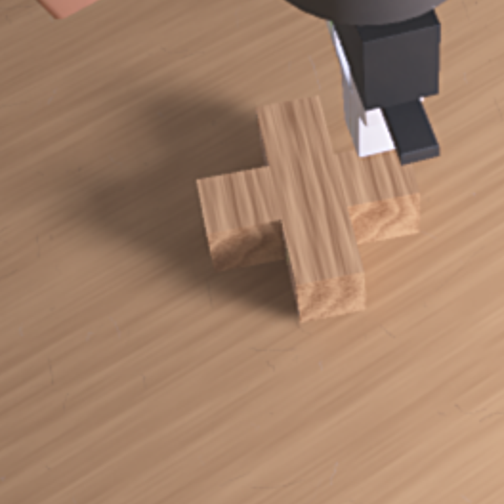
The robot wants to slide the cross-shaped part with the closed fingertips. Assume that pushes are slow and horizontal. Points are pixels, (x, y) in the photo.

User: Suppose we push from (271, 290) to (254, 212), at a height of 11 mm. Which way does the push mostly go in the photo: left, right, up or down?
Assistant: up

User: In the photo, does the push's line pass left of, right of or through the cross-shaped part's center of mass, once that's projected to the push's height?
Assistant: Left of it

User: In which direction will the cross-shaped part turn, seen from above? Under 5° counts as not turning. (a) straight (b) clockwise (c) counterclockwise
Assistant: b
